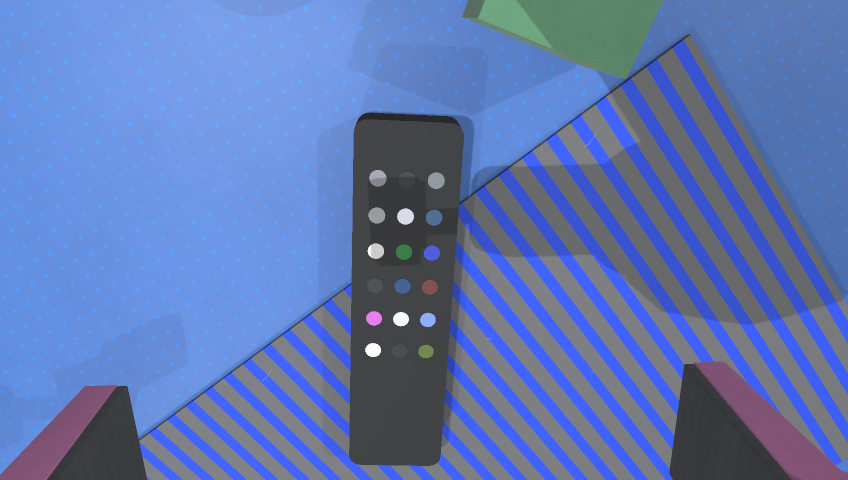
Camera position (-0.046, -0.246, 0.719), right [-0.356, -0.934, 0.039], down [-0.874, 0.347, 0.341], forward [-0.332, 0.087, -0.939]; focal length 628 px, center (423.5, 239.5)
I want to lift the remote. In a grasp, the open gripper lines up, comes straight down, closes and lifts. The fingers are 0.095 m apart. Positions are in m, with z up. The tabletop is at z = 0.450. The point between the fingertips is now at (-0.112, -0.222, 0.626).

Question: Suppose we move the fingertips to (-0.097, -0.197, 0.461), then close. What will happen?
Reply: A finger hits the remote on the way in.

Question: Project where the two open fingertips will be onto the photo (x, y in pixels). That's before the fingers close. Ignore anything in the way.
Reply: (219, 181) and (446, 174)
